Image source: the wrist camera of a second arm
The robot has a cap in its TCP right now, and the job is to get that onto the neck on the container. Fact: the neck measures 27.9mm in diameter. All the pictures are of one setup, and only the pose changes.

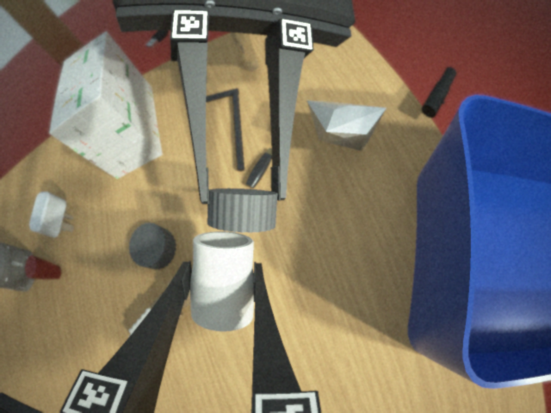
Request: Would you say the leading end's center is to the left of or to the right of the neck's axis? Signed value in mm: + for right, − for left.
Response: 8

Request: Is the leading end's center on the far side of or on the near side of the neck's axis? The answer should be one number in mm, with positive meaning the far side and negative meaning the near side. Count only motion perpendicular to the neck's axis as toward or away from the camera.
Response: 8
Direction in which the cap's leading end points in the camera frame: [-0.05, 0.99, 0.14]

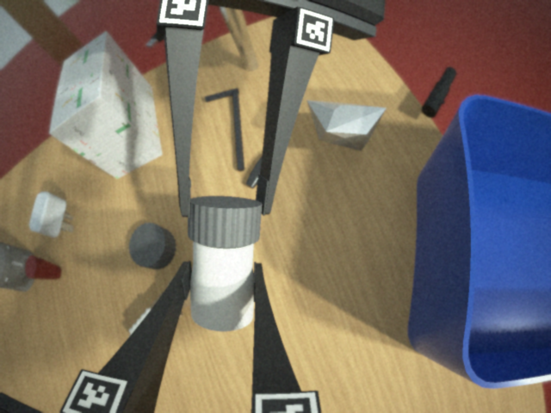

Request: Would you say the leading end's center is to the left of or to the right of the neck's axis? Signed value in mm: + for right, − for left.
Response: 0

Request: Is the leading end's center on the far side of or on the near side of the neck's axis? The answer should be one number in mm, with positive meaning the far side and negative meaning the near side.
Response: 0
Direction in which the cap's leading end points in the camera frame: [-0.07, 0.98, 0.17]

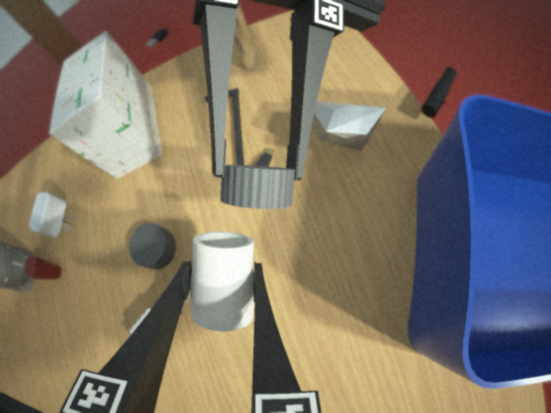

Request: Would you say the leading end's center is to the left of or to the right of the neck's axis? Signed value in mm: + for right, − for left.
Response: 14

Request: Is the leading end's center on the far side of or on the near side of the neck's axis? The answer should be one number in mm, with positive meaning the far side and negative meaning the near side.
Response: 4
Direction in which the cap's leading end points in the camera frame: [-0.06, 0.98, 0.18]
